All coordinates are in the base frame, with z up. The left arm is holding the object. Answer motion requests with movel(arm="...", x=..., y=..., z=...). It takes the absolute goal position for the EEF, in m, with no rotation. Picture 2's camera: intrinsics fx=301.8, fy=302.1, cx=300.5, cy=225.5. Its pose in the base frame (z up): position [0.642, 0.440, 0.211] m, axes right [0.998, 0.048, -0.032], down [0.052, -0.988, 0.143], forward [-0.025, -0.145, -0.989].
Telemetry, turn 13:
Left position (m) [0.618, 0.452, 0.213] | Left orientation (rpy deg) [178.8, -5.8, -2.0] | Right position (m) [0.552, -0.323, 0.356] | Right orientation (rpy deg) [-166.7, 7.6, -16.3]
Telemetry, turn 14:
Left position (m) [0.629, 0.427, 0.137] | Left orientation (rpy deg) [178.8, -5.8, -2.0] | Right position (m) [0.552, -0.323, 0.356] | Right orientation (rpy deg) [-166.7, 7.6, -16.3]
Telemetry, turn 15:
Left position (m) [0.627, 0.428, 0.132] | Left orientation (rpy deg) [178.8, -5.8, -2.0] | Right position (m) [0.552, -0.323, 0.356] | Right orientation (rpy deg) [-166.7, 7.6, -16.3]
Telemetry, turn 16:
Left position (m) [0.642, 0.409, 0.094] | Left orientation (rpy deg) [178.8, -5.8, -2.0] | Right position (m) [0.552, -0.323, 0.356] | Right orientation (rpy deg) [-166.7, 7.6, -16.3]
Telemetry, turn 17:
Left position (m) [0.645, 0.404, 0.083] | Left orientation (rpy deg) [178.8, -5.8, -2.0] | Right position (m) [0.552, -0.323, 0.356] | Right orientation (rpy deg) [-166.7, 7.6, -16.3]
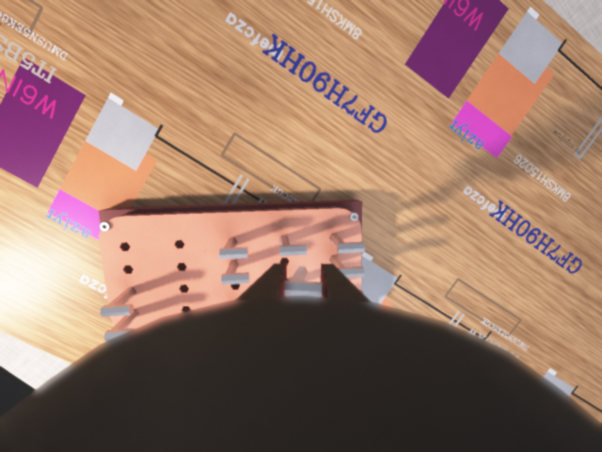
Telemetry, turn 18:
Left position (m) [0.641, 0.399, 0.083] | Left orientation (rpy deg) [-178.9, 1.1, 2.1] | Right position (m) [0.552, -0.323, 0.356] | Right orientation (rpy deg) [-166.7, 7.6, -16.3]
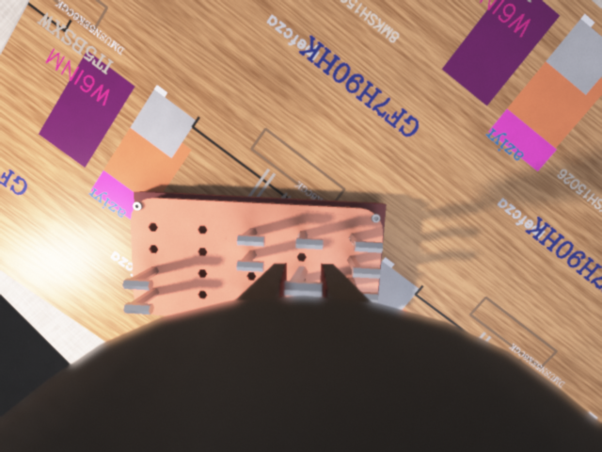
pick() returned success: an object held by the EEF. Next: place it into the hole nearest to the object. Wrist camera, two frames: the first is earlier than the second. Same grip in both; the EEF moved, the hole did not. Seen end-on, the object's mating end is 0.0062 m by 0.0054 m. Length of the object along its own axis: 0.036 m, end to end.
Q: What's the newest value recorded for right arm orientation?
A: [-166.7, 7.6, -16.3]

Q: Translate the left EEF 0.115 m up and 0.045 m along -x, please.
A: movel(arm="left", x=0.596, y=0.399, z=0.198)

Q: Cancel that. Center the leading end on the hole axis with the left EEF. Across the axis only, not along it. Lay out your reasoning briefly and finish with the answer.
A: Now at [0.641, 0.399, 0.083]
Move by [-0.001, -0.003, 0.000]
x: 0.641 - 0.001 = 0.640
y: 0.399 - 0.003 = 0.396
z: 0.083 + 0.000 = 0.083
Answer: movel(arm="left", x=0.640, y=0.396, z=0.083)
